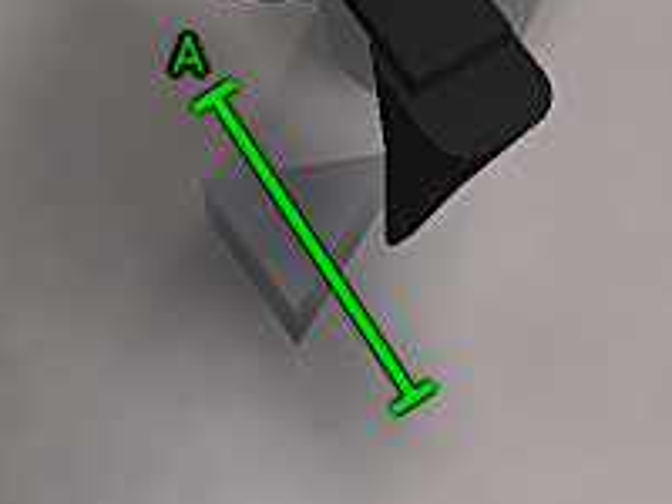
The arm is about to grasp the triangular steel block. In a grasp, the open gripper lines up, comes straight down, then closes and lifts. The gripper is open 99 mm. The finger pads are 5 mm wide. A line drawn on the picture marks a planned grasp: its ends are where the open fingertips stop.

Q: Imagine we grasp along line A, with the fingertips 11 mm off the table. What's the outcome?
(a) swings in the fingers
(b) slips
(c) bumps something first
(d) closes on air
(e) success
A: e
